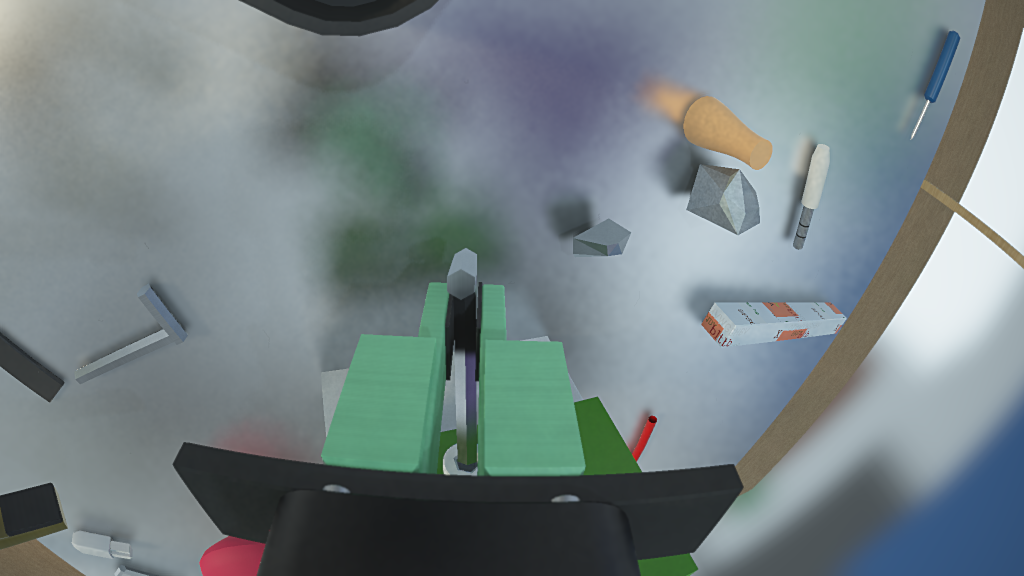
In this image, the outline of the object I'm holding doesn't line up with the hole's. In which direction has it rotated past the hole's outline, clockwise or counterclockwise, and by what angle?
Clockwise, 18°.

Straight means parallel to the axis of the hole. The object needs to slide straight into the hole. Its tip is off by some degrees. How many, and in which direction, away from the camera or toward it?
23 degrees, toward the camera.

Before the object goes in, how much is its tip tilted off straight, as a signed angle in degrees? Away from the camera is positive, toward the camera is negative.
-23°

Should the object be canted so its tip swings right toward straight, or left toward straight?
Left

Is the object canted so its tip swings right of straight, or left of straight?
Right

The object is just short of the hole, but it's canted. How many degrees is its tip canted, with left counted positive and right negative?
-4°
